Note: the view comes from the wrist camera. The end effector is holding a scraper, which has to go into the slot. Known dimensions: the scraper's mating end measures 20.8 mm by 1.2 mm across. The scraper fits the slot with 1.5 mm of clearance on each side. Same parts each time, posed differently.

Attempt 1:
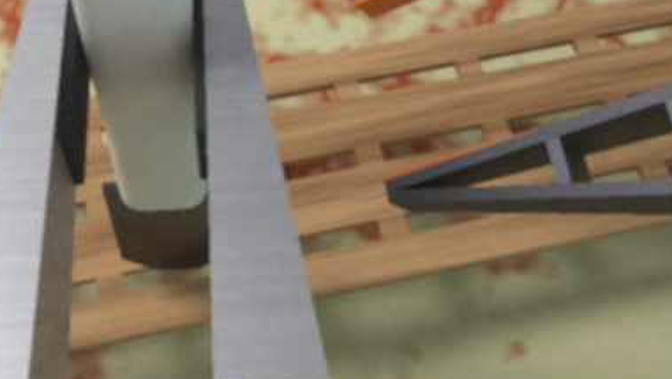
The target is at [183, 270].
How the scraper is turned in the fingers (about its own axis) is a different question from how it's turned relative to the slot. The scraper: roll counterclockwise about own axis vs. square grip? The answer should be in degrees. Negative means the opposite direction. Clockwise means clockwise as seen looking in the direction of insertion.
0
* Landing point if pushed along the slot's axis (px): [178, 272]

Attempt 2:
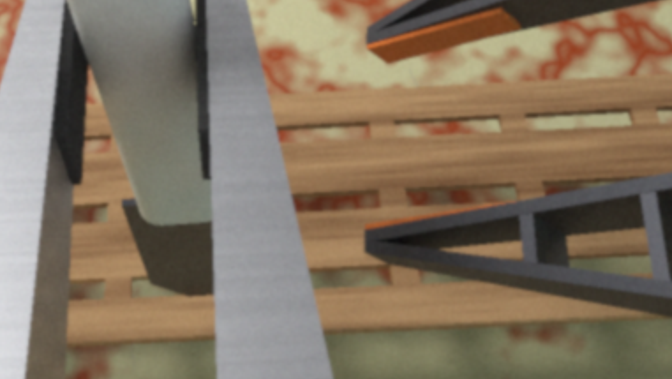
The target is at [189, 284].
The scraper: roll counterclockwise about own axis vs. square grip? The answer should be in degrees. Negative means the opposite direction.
0
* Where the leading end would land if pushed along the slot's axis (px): [212, 309]
